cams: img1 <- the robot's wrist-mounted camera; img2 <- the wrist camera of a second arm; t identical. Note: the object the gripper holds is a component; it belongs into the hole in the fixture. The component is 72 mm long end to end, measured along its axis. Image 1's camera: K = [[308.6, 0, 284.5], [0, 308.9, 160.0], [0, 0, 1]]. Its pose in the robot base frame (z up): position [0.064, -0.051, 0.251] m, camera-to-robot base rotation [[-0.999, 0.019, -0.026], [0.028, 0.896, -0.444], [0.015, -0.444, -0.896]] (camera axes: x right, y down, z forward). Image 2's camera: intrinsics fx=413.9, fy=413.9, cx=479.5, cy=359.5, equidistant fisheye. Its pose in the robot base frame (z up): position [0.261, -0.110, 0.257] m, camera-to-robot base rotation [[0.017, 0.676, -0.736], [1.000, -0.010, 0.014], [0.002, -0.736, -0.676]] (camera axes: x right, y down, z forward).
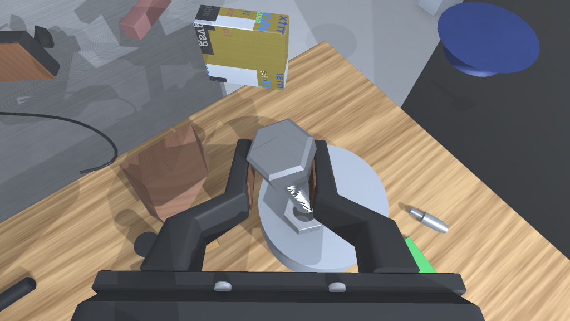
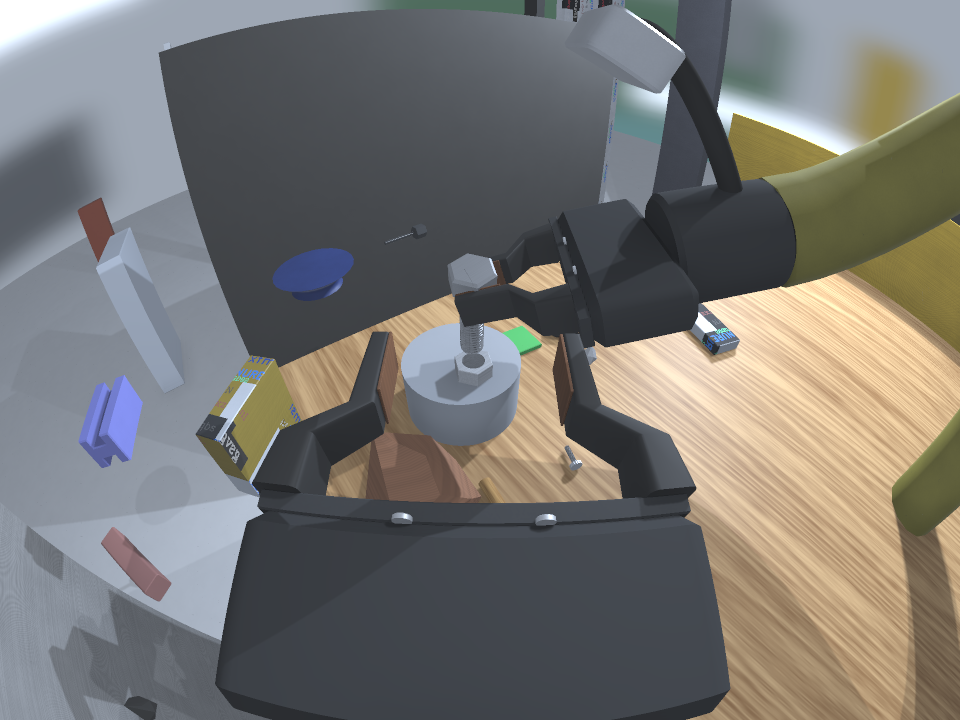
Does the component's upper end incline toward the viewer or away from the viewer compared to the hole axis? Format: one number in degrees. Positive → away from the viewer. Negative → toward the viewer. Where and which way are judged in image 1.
-4.5
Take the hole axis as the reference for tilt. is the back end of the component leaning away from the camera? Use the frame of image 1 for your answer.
no
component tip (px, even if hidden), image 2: (471, 345)
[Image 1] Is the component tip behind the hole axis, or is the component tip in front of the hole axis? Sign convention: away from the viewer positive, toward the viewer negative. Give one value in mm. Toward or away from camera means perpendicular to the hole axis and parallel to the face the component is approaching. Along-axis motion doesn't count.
0.9
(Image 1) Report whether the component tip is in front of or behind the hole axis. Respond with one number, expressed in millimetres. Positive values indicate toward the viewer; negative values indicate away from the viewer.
-0.9
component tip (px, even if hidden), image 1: (306, 200)
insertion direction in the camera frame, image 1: [-0.01, 0.44, 0.90]
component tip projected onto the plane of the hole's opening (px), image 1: (305, 207)
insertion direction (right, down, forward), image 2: [0.00, 0.74, 0.68]
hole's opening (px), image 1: (305, 209)
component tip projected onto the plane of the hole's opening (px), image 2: (472, 360)
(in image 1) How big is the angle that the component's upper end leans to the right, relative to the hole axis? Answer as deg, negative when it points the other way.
-12.8
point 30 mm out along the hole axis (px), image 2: (473, 326)
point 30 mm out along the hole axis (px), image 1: (309, 193)
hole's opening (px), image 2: (473, 360)
